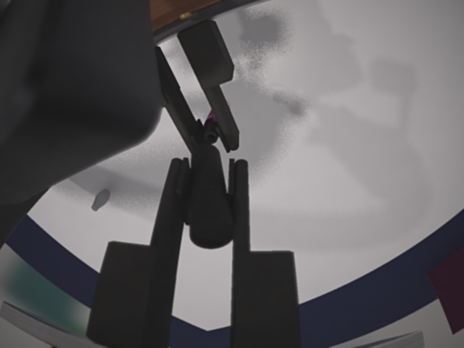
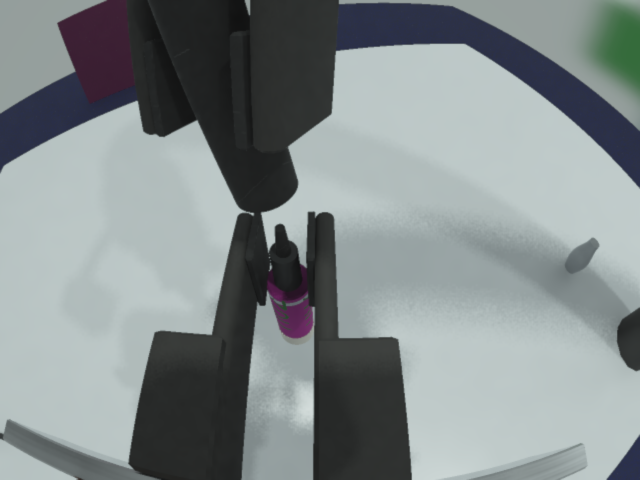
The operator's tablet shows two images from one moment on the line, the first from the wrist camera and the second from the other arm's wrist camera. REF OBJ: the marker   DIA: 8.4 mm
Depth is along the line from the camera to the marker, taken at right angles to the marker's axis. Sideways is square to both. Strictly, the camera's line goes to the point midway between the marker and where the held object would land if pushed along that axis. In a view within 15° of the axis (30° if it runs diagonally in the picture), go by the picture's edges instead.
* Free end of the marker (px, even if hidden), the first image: x=207, y=145
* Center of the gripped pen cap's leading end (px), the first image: x=205, y=156
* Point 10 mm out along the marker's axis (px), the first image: x=204, y=155
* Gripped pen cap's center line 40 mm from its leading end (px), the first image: x=210, y=218
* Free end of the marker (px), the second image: x=279, y=227
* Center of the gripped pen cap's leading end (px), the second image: x=266, y=190
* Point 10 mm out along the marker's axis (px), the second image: x=275, y=198
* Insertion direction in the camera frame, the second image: [0.00, 0.59, 0.81]
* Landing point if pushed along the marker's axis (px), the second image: x=273, y=229
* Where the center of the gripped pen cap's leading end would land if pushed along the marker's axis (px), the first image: x=209, y=144
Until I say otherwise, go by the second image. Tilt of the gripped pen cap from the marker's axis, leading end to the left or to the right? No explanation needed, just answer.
Right
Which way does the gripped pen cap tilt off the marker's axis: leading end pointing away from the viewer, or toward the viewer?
Toward
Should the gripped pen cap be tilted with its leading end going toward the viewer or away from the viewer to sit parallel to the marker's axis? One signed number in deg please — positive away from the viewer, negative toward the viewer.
7
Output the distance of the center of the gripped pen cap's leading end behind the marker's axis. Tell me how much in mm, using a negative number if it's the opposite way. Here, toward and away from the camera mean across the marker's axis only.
0
